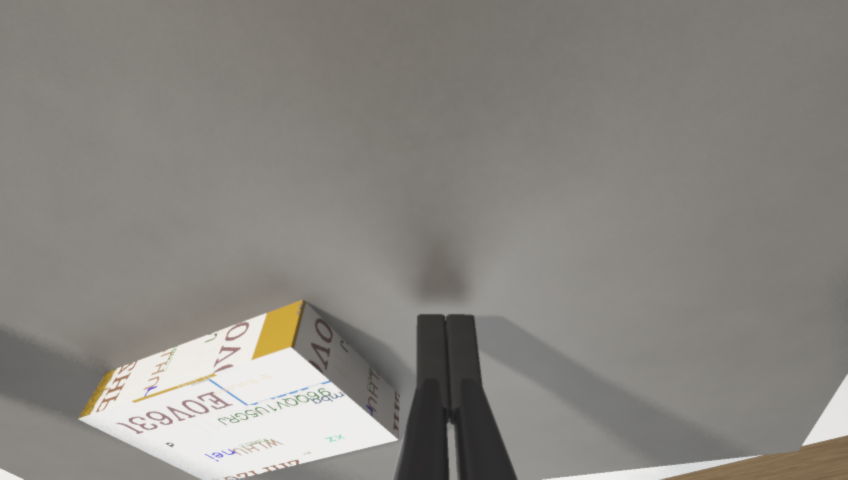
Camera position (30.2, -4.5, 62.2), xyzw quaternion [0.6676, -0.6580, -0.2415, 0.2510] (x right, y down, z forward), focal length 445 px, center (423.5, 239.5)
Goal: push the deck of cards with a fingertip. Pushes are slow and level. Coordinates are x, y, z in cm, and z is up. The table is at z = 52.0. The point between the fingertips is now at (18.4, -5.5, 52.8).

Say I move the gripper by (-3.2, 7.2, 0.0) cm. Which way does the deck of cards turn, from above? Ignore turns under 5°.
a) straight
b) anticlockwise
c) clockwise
b
